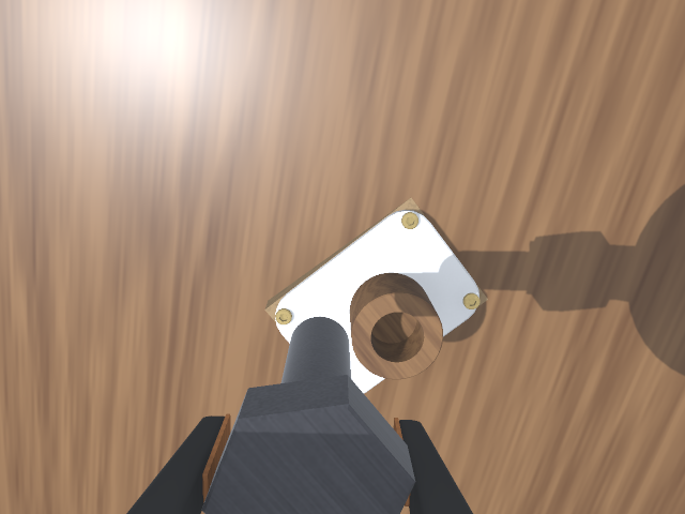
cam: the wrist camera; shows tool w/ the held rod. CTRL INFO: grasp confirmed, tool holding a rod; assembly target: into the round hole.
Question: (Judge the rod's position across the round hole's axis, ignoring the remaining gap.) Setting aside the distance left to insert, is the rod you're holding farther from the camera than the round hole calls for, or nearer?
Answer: Nearer

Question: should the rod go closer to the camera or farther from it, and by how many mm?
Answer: farther from the camera, 17.5 mm

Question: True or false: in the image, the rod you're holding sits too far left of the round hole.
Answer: True

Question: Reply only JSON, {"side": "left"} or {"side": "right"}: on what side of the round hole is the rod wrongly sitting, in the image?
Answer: {"side": "left"}

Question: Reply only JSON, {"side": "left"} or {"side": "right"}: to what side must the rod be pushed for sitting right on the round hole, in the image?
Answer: {"side": "right"}
